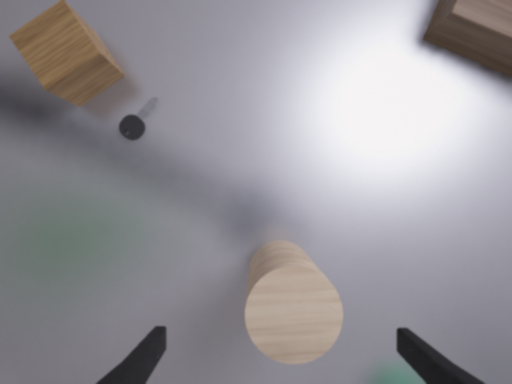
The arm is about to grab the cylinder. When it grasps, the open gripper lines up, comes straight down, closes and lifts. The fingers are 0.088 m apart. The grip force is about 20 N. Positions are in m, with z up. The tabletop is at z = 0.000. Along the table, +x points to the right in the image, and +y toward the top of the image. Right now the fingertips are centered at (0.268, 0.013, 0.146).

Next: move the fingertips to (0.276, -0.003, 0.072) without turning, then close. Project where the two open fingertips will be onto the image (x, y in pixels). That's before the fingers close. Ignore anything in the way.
(212, 314) and (359, 315)

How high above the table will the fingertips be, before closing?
0.072 m

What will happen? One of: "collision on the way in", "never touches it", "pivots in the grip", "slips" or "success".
success

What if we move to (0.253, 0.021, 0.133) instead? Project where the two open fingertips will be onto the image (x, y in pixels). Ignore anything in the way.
(140, 306) and (349, 308)

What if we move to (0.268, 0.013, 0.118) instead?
(182, 313) and (371, 314)

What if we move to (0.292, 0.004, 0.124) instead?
(232, 339) and (429, 341)

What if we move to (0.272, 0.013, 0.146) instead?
(177, 338) and (407, 340)

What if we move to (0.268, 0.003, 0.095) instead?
(191, 318) and (357, 319)

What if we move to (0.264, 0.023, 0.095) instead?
(184, 280) and (348, 281)

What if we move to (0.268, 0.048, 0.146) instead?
(167, 247) and (395, 248)
